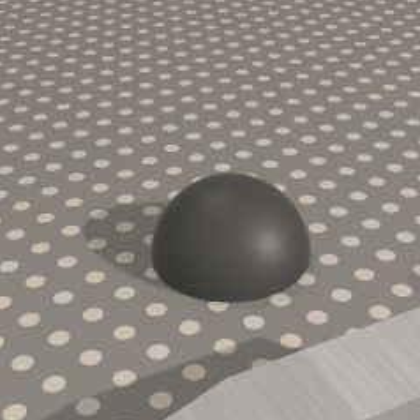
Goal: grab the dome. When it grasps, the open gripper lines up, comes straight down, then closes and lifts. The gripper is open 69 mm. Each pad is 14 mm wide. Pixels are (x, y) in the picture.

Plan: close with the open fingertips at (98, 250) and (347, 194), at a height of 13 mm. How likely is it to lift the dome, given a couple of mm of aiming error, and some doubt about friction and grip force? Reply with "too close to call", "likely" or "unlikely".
too close to call
